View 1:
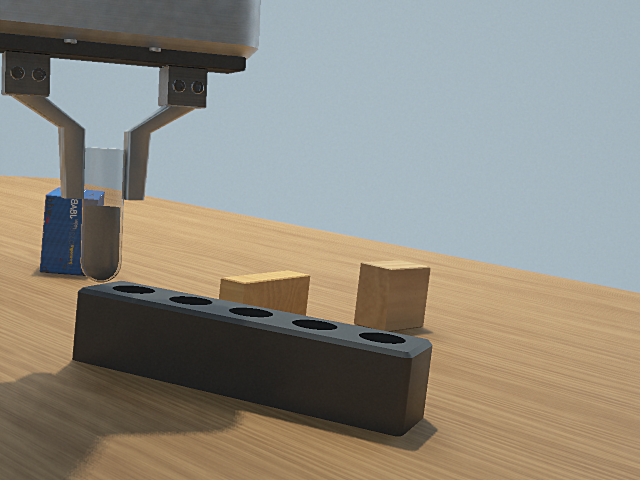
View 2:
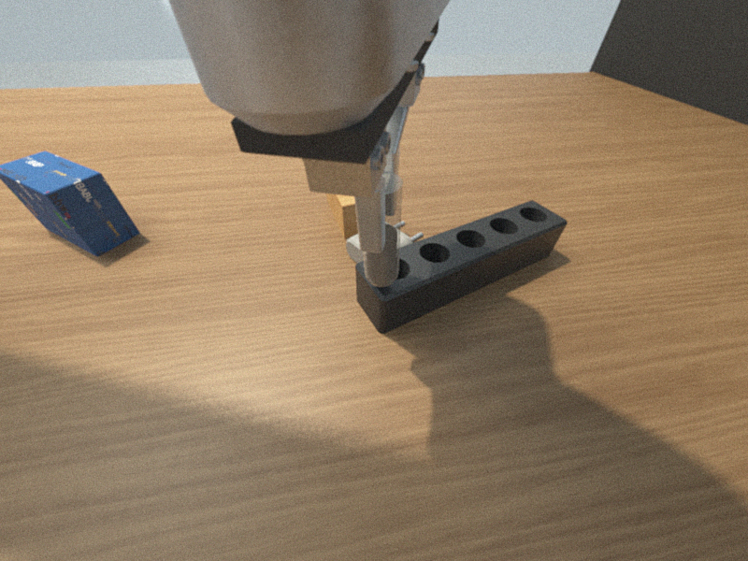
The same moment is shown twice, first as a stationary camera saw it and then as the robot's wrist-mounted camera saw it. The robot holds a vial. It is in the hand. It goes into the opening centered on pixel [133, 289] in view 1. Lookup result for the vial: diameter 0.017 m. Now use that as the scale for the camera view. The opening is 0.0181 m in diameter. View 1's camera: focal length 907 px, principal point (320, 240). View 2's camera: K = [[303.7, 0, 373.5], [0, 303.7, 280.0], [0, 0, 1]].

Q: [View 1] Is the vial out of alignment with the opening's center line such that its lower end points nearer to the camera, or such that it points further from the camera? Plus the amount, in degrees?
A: 1 deg nearer

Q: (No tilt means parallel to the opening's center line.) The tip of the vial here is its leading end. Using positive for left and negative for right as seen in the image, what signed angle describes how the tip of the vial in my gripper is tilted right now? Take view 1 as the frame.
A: -3°

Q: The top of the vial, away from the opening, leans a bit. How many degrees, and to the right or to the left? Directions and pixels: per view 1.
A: 3° to the left
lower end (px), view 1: (100, 281)
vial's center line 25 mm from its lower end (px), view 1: (102, 223)
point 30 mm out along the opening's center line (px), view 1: (140, 220)
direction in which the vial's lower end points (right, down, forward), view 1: [-0.06, 0.99, 0.10]
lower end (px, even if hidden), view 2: (381, 281)
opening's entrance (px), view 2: (393, 268)
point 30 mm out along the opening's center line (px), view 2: (397, 223)
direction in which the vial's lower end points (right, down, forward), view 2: [0.03, 0.67, 0.74]
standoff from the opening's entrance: 2.1 mm
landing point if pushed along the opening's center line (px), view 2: (381, 284)
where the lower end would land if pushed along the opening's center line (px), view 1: (100, 286)
